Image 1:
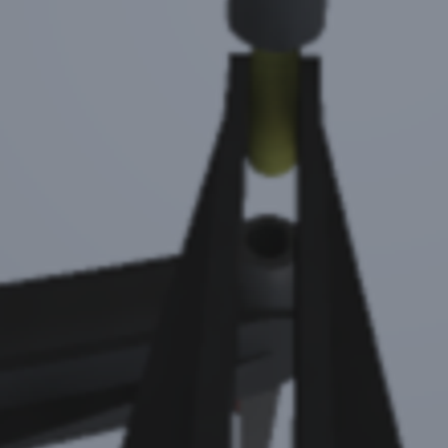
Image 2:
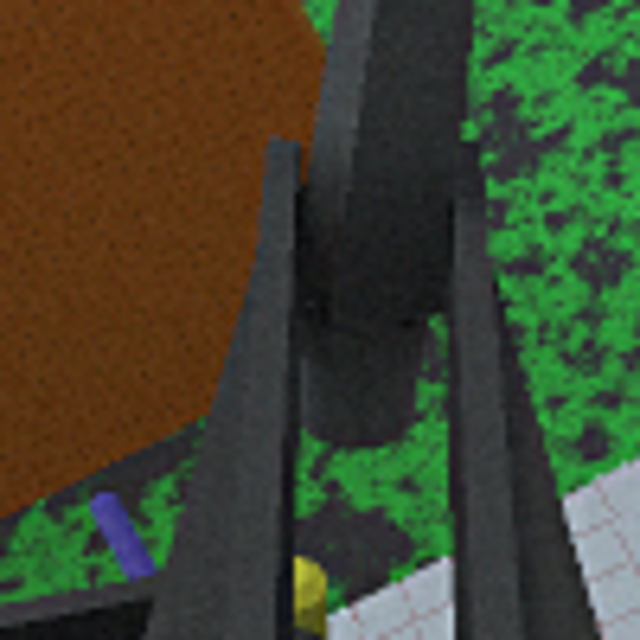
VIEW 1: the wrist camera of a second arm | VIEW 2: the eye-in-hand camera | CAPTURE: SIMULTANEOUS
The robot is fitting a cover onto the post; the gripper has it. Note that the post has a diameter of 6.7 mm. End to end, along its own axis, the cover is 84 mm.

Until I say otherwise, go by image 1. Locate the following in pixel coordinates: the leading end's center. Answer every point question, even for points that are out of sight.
(269, 240)

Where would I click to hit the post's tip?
(271, 168)

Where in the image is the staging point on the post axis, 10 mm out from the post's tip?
(269, 216)

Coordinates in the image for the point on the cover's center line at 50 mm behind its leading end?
(257, 395)

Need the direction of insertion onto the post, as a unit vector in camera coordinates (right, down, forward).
[0.06, -0.82, -0.57]

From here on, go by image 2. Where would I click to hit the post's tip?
(292, 574)

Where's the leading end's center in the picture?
(354, 408)

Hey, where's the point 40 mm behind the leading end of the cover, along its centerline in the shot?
(397, 67)

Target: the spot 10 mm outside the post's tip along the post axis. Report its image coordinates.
(289, 511)

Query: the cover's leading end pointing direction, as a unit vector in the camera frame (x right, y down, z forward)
[-0.13, 0.82, 0.56]

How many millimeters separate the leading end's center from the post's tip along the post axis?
22.7 mm

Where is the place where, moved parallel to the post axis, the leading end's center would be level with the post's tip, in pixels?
(355, 557)

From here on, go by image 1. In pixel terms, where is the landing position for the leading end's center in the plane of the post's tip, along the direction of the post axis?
(272, 137)

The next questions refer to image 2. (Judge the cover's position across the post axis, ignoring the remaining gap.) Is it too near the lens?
No

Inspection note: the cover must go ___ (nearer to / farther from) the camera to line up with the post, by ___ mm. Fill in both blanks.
Nearer to, 2.0 mm
